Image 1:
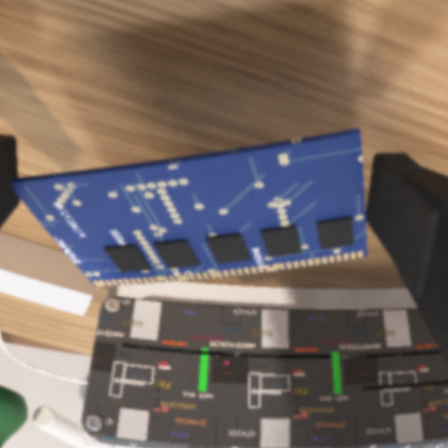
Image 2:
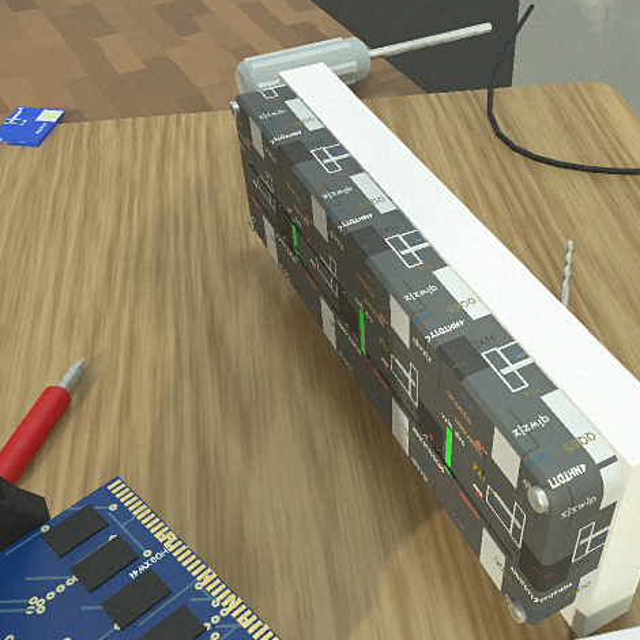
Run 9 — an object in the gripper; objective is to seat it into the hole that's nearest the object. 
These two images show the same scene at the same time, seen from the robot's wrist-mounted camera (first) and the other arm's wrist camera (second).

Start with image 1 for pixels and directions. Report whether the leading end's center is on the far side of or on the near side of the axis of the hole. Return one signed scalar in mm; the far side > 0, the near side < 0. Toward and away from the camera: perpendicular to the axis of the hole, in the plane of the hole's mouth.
1
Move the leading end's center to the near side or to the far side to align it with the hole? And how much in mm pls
1 mm to the near side
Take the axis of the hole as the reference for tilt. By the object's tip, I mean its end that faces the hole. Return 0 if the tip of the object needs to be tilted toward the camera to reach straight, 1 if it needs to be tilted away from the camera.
0
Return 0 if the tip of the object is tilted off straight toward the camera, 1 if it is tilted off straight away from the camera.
1
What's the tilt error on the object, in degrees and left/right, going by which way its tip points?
17° right
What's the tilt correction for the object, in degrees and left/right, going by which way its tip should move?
17° left
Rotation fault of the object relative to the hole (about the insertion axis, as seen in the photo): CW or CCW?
CCW
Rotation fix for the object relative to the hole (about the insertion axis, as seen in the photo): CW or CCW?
CW
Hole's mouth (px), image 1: (227, 354)
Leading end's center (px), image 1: (225, 274)
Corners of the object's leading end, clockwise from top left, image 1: (101, 282), (360, 253), (360, 258), (101, 286)
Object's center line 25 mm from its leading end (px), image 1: (203, 230)
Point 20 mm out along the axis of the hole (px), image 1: (230, 336)
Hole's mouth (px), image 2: (431, 445)
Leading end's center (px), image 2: (208, 567)
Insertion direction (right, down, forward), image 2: [0.85, -0.33, 0.40]
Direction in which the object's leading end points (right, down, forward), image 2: [0.67, -0.47, 0.57]
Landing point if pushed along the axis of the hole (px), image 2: (440, 460)
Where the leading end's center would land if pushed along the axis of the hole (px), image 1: (214, 350)
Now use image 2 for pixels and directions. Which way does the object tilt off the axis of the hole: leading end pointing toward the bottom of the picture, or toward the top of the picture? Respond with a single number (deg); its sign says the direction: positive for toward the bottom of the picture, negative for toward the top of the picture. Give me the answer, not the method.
-14
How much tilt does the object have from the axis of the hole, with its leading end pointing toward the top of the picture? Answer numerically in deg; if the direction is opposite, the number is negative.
14
